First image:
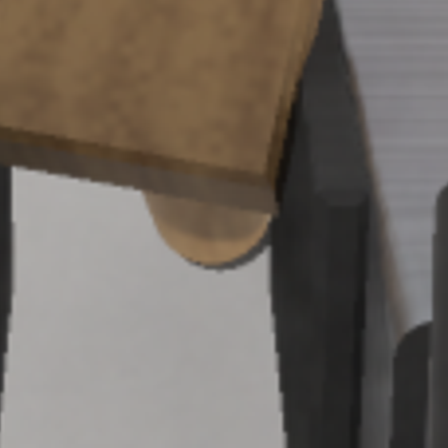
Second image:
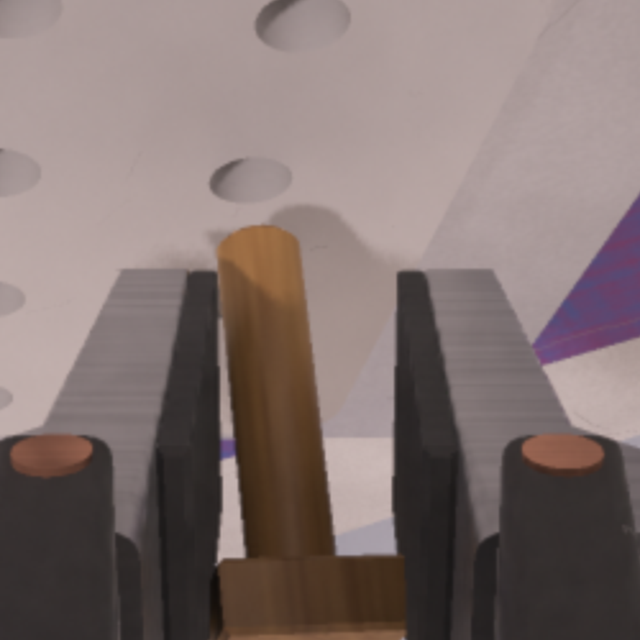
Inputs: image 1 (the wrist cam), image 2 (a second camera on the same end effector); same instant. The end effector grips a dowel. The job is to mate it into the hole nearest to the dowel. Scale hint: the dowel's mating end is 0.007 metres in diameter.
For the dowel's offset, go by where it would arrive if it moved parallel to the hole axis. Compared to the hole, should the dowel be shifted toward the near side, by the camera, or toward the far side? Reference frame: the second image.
Toward the far side, 1.5 mm.

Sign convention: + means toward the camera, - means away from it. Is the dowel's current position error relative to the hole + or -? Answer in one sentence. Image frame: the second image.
The error is +.
